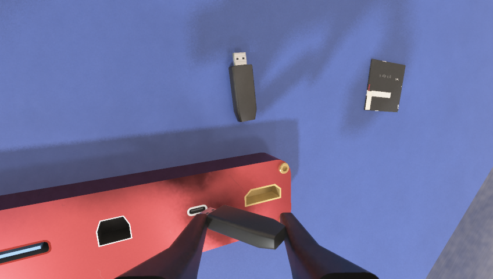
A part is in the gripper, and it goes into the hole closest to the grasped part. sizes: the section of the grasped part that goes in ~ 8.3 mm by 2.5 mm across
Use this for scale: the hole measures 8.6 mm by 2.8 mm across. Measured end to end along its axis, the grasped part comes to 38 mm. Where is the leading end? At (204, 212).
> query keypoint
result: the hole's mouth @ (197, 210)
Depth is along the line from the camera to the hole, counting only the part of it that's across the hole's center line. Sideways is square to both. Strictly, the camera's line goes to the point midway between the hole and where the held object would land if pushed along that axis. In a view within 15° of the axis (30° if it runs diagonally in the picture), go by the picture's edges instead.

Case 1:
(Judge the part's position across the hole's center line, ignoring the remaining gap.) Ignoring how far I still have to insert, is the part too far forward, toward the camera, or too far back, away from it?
It's too far forward.

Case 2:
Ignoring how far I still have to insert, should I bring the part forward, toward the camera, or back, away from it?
I should bring it back.

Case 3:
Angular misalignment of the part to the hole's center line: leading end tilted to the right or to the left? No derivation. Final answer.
left

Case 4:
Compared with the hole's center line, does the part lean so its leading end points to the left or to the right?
left
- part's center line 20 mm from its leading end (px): (240, 224)
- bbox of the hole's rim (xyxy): [189, 206, 205, 214]
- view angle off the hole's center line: 29.0°
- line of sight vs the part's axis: 50.4°
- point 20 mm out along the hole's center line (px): (208, 229)
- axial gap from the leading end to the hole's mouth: 15.7 mm
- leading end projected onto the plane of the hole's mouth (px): (196, 199)
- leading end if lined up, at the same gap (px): (205, 224)
